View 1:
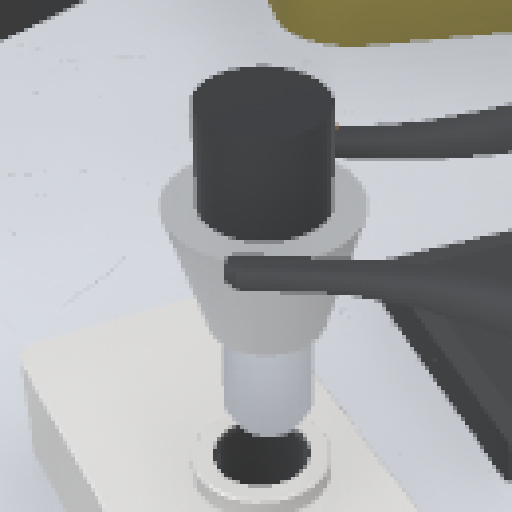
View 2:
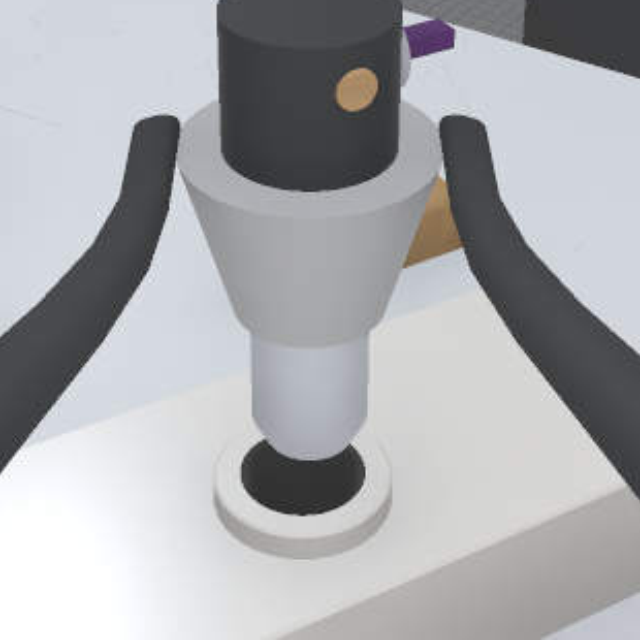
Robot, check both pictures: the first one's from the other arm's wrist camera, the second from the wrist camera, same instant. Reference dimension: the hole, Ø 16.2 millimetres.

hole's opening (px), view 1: (261, 452)
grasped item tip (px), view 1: (269, 414)
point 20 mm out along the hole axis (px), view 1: (259, 366)
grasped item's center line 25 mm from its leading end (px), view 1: (266, 301)
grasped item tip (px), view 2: (309, 430)
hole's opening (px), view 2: (302, 471)
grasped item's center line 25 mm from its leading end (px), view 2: (309, 277)
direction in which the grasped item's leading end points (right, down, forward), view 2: [0.00, 0.88, 0.47]
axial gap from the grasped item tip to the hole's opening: 8.4 mm
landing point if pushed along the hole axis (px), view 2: (309, 477)
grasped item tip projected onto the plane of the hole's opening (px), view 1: (270, 449)
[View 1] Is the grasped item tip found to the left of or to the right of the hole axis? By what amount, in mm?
1.5 mm right
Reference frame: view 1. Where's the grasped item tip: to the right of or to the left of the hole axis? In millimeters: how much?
1.5 mm right
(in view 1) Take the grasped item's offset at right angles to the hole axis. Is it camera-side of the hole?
No.
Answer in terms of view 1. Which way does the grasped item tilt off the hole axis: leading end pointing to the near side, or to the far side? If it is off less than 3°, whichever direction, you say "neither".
neither
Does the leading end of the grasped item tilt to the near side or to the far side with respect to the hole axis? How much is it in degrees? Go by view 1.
0°
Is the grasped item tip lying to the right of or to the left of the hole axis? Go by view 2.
right
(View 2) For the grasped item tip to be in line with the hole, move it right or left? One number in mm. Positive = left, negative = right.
+0.9
